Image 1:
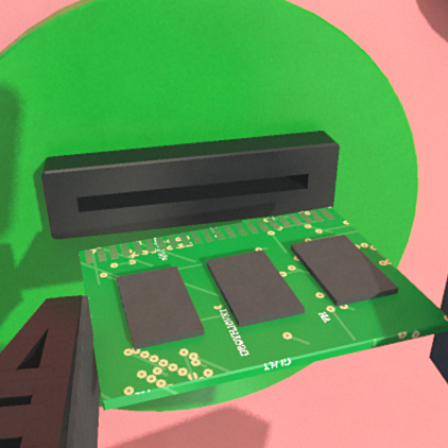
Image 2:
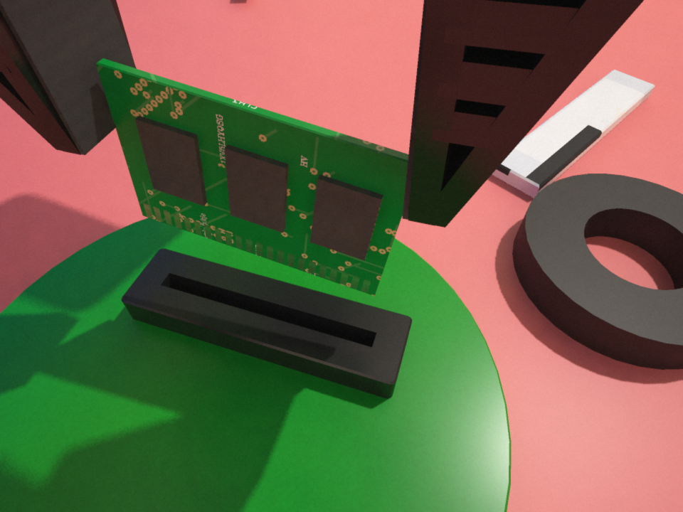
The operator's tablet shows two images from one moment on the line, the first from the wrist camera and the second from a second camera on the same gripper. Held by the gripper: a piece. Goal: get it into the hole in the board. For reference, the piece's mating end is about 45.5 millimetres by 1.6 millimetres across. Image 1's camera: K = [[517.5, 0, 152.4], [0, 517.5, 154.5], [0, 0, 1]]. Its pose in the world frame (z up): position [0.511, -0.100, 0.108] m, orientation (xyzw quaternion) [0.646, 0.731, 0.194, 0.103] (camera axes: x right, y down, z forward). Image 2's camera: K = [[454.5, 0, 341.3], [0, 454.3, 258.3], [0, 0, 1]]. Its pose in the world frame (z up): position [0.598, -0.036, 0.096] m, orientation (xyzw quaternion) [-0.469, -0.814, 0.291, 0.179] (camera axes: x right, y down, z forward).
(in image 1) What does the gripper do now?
Tilt the piece's tail end 7 degrees left, pivoting on its leading end. Move the piece 1.3 mm away from the camera. Then guide it straight in.
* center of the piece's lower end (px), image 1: (210, 231)
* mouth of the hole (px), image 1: (194, 192)
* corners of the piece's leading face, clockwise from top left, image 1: (80, 250), (328, 206), (327, 214), (81, 258)
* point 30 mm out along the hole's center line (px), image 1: (228, 288)
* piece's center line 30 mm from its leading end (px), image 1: (287, 362)
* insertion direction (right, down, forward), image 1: [-0.10, -0.42, 0.90]
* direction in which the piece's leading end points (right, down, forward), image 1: [-0.22, -0.40, 0.89]
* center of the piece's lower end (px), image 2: (257, 252)
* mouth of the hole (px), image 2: (264, 308)
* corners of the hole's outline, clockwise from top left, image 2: (169, 272), (376, 332), (372, 347), (160, 285)
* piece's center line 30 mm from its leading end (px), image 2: (254, 111)
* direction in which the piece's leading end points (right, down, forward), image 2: [-0.13, 0.61, 0.78]
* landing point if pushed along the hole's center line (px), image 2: (267, 302)
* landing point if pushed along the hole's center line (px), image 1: (194, 187)
